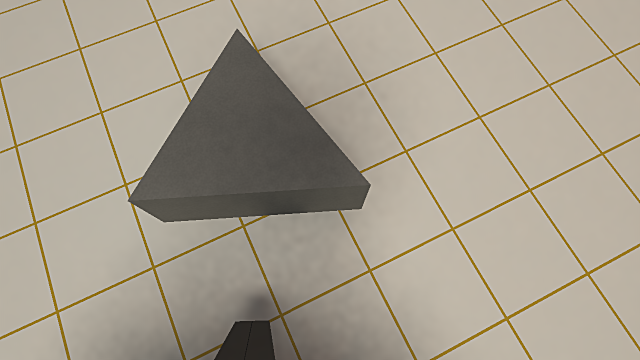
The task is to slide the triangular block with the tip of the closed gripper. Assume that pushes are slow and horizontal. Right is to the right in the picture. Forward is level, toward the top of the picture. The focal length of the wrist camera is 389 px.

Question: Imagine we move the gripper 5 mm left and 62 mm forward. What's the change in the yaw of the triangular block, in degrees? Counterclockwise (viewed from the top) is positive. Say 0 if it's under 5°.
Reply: 0

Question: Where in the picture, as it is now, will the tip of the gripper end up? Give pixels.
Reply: (251, 147)

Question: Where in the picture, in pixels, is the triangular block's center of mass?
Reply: (252, 150)

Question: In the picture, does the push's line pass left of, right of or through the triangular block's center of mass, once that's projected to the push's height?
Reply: Through it
